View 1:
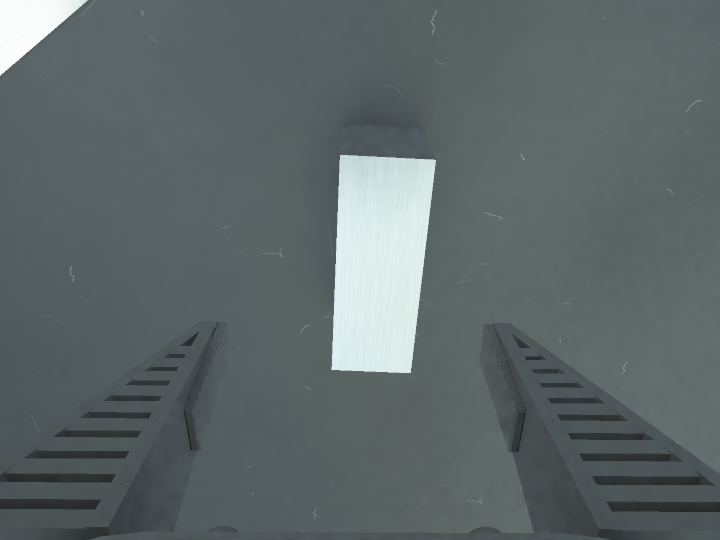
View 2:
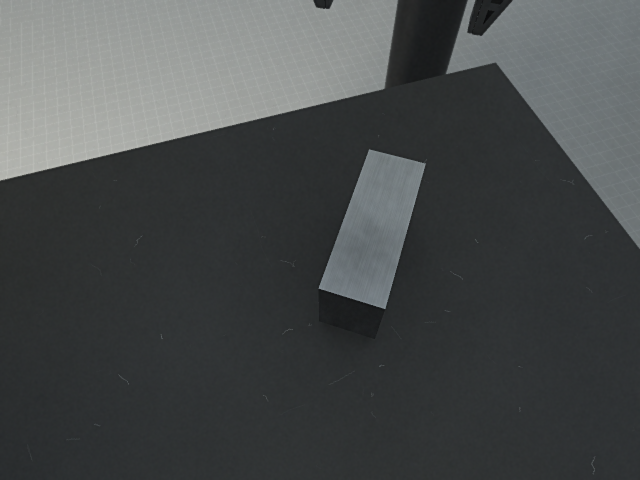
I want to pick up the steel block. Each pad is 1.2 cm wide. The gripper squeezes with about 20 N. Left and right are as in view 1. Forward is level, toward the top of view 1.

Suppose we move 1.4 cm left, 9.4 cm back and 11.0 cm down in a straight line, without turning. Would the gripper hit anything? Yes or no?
No
